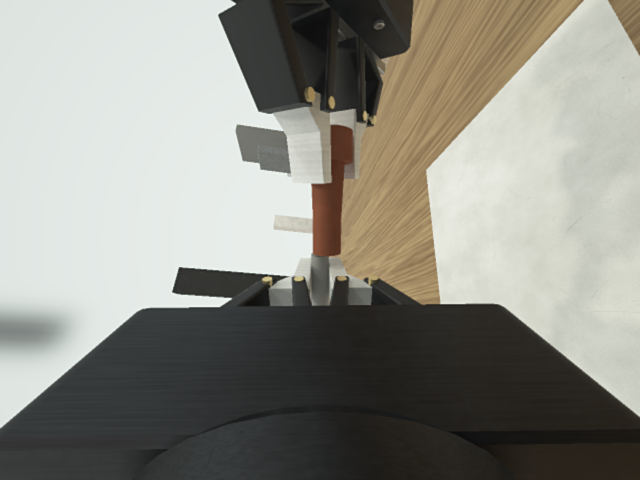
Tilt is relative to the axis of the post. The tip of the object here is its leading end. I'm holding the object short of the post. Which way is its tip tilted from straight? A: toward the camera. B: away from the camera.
A
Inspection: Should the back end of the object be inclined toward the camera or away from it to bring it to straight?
The back end should be inclined 4° toward the camera.
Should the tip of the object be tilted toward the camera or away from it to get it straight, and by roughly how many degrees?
Away from the camera, 4°
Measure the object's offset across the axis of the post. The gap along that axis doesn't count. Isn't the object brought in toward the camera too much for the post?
Yes
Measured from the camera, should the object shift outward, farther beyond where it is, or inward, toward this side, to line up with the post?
Outward
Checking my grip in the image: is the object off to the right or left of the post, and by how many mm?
Right, 4 mm
